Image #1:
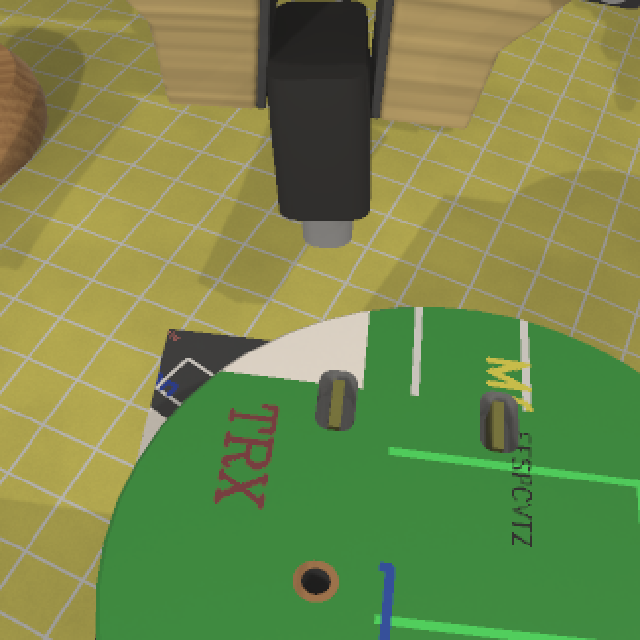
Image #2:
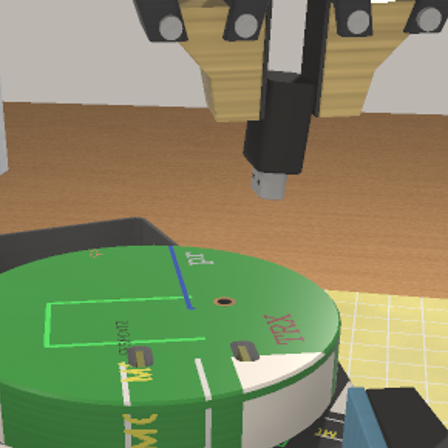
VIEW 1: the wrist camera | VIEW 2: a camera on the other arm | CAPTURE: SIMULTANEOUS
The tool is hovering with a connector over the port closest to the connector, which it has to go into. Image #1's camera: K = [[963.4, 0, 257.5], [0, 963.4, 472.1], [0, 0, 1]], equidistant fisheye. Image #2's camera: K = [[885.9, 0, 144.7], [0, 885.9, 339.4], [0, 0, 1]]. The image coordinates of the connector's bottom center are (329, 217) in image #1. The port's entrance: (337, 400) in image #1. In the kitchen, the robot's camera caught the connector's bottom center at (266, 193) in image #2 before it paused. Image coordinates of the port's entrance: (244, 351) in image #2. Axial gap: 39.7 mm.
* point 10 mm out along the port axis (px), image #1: (342, 360)
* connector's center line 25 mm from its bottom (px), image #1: (319, 46)
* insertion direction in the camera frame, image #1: [-0.02, 0.53, 0.85]
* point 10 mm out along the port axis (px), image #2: (245, 314)
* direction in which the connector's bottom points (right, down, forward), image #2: [-0.10, 0.90, 0.42]
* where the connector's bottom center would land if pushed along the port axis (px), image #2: (260, 347)
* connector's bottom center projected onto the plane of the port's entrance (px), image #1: (309, 404)
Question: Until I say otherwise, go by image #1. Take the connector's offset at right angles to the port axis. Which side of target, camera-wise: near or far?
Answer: Near.
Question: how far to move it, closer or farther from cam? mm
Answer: farther, 1.6 mm
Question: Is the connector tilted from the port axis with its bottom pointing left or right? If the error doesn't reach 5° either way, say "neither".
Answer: right
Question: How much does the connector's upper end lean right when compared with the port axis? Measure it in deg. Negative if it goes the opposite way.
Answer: -6.6
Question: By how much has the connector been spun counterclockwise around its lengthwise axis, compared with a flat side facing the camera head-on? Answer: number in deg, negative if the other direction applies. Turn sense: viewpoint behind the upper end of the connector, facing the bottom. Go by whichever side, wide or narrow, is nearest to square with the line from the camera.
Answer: -4.4
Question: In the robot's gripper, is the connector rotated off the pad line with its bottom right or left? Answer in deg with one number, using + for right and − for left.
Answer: 6.6
